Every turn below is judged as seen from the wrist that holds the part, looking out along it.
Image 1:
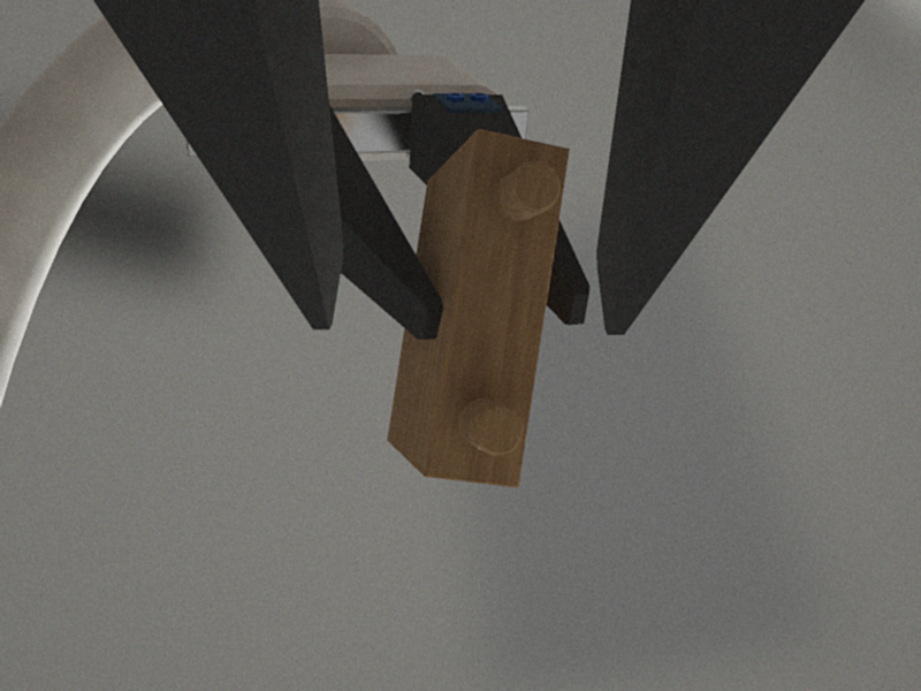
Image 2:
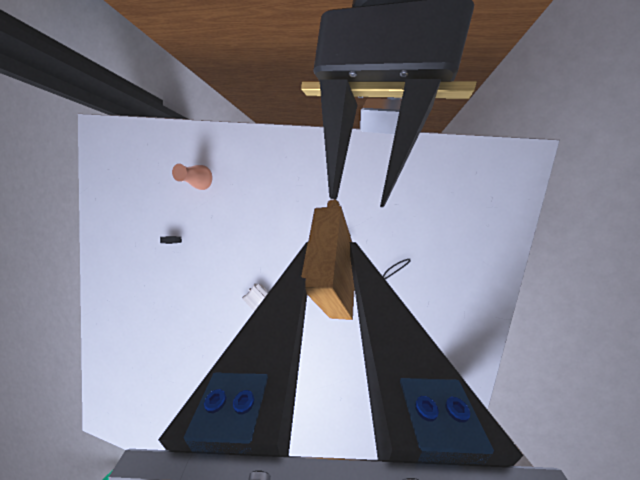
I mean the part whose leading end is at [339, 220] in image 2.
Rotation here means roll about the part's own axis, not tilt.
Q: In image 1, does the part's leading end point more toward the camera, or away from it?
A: toward
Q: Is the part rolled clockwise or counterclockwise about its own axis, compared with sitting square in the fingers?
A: counterclockwise
